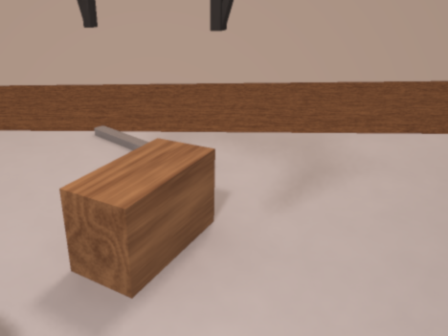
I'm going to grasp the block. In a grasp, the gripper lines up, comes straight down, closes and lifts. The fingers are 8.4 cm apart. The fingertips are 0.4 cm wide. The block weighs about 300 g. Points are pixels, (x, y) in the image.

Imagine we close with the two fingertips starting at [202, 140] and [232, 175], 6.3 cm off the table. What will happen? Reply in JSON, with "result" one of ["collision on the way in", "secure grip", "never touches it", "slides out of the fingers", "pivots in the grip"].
{"result": "slides out of the fingers"}
